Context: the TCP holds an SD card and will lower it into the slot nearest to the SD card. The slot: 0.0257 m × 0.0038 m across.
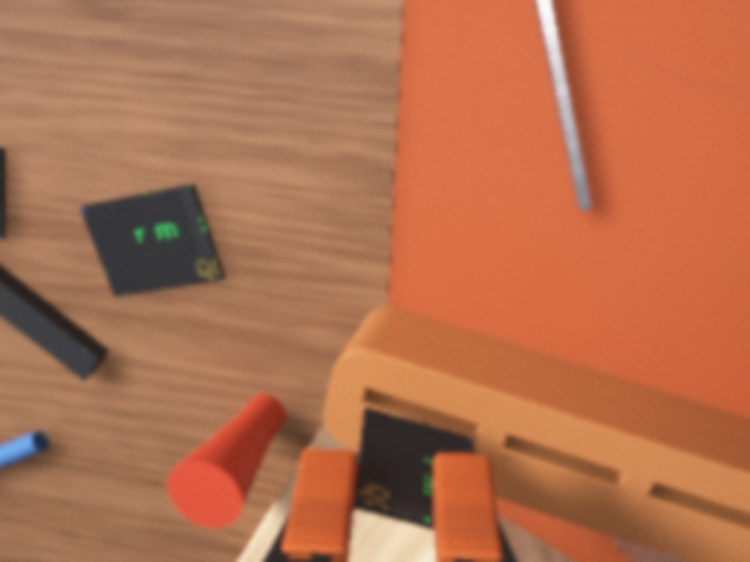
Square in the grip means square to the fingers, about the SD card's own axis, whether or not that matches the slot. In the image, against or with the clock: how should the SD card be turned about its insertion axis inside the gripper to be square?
against the clock
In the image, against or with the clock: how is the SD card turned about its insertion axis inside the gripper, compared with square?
with the clock
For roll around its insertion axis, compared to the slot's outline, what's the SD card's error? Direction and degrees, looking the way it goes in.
Clockwise 5°
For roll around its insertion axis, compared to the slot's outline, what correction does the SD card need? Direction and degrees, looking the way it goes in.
Counterclockwise 5°
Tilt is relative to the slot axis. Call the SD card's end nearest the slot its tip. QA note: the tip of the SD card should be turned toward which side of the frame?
Right
